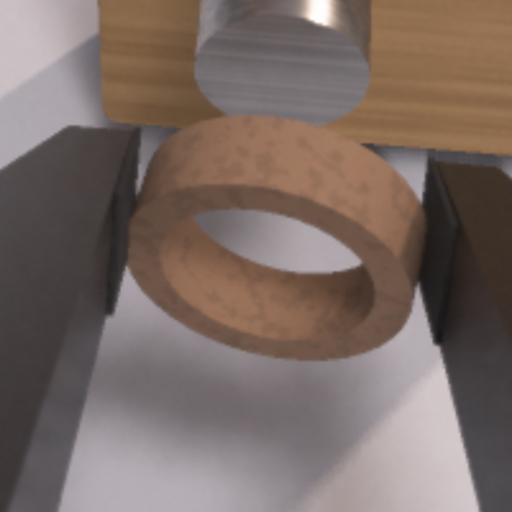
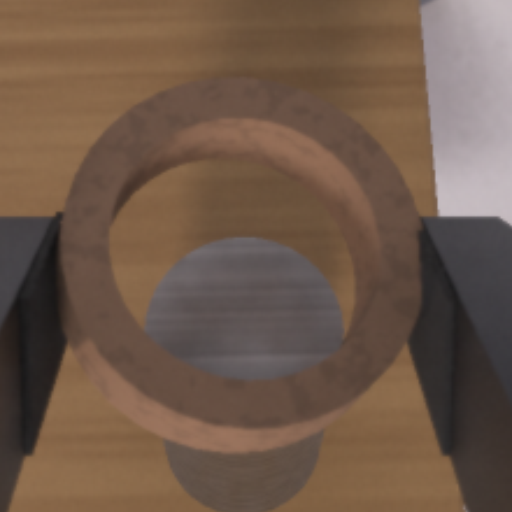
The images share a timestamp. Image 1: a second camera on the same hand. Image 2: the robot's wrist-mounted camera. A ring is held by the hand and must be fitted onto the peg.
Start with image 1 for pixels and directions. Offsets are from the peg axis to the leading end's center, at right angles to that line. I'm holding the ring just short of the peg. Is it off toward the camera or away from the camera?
It's off toward the camera.
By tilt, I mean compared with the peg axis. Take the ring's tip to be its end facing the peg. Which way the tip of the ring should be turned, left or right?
It should be turned to the left.
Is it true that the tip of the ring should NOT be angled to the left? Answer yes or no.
no
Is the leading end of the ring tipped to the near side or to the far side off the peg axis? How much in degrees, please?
Far side, 1°
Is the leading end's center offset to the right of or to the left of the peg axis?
Right
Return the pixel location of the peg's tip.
(281, 75)
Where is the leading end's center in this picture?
(285, 209)
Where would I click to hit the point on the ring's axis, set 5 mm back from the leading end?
(275, 246)
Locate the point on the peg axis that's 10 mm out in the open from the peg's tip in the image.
(277, 143)
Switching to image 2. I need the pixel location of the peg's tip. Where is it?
(244, 331)
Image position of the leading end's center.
(229, 278)
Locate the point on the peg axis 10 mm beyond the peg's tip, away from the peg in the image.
(244, 300)
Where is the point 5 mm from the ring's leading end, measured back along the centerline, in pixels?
(238, 260)
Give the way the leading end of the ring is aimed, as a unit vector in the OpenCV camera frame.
[-0.16, 0.43, 0.89]
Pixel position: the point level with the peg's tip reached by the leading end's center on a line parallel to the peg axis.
(230, 340)
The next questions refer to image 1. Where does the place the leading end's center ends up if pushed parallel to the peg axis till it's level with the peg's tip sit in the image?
(295, 70)
